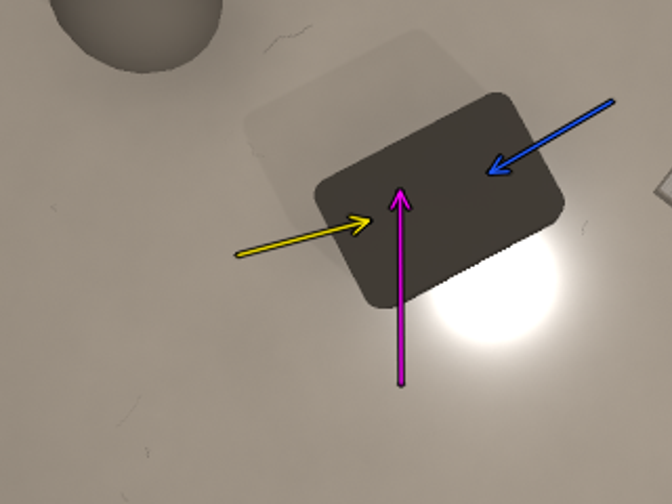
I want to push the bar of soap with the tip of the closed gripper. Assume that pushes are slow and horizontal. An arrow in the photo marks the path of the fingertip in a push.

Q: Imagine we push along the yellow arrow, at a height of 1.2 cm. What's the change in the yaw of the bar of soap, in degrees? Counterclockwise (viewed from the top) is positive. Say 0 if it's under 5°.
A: 0
